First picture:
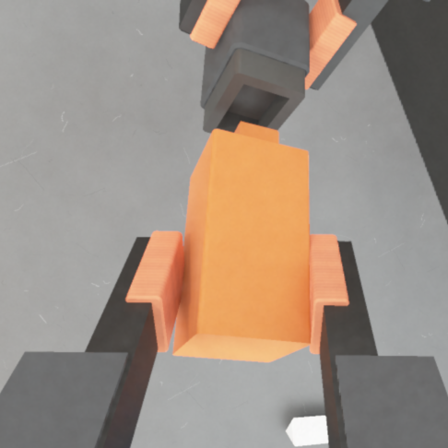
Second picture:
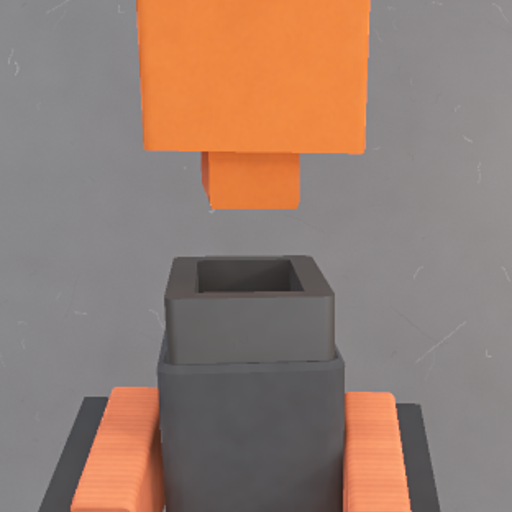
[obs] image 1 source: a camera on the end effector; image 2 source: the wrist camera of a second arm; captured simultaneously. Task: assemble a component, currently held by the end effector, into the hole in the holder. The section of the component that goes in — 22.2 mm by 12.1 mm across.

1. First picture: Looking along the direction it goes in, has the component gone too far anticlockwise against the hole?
Yes
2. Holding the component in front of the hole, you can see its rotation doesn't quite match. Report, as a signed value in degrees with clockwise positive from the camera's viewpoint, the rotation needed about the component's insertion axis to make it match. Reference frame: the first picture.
+3.4 degrees
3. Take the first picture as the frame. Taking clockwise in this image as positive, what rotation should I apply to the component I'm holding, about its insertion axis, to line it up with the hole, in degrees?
+3.4°
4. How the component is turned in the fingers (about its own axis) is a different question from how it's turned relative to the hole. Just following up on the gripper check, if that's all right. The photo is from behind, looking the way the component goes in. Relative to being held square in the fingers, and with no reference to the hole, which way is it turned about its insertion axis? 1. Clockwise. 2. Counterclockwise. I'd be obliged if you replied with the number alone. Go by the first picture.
1
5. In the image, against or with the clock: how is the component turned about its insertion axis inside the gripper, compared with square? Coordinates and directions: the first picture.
with the clock
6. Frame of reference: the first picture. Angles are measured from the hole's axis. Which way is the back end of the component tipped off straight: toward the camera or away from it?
The back end is tipped toward the camera.
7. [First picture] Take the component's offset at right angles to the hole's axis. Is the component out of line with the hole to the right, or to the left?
left
